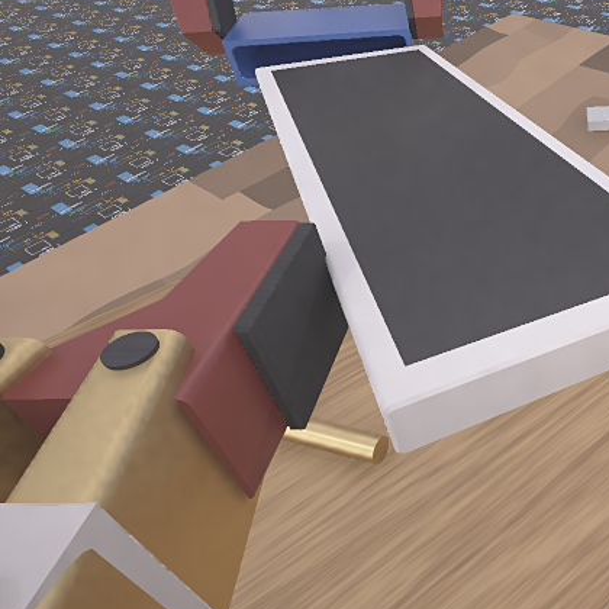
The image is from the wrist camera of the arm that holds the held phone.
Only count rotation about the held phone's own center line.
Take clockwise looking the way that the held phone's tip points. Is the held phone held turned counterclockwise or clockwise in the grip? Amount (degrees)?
1° counterclockwise
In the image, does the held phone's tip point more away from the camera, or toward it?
away
